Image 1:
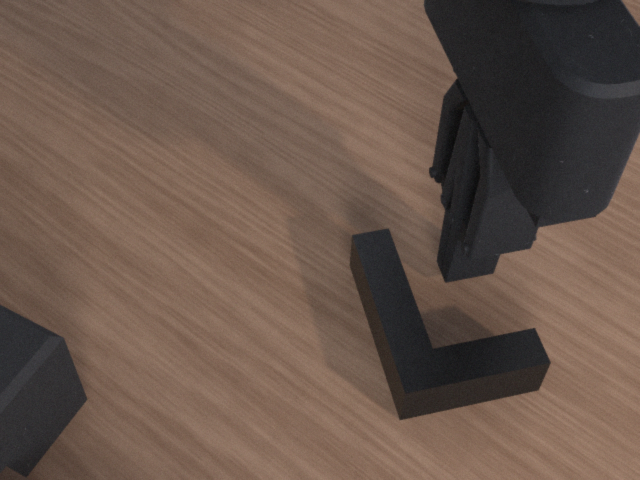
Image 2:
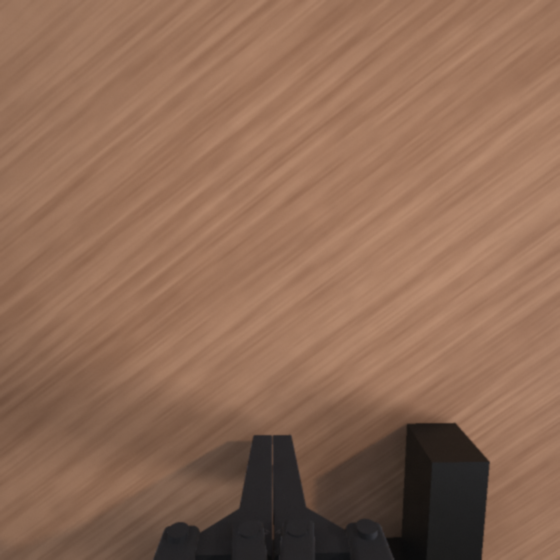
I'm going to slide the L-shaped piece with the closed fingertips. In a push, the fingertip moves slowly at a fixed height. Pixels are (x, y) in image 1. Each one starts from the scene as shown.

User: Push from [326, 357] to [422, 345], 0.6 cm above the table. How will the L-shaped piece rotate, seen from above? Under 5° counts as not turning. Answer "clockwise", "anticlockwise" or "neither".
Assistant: neither

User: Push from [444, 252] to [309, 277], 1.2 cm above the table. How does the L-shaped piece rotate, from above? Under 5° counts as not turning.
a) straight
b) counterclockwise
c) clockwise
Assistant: b

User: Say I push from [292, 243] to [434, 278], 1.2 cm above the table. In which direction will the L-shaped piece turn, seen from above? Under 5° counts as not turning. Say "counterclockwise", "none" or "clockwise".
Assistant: clockwise

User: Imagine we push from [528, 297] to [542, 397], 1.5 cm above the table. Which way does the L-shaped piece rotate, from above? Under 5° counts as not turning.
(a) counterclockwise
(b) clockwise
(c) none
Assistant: b

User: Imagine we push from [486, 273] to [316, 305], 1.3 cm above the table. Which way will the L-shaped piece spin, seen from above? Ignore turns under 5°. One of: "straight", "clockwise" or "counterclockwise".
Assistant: counterclockwise

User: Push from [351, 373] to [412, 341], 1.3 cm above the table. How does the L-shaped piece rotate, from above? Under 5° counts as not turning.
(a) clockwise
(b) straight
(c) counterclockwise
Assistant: b

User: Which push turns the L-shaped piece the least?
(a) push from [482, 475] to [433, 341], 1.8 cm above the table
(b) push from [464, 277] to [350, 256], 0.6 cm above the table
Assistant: (a)

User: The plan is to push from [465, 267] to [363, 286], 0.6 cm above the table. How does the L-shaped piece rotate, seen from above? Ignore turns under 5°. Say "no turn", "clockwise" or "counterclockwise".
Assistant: counterclockwise
